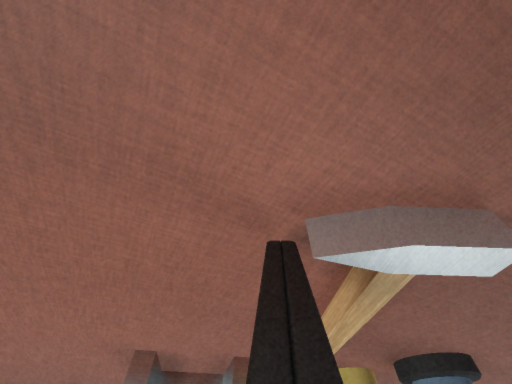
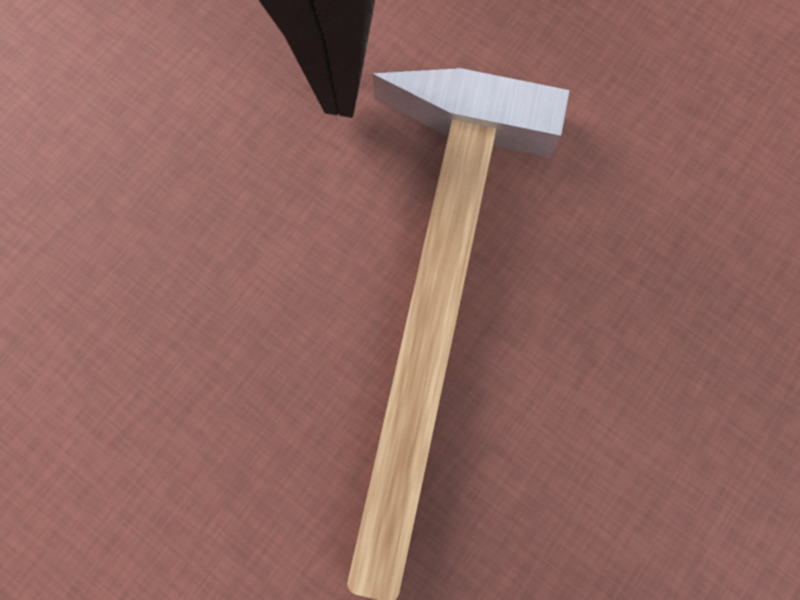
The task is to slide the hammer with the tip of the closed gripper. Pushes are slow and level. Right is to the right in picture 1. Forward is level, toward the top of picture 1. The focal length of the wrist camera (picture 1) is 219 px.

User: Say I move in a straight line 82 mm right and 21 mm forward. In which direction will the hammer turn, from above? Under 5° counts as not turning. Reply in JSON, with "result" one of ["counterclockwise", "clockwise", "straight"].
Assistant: {"result": "clockwise"}
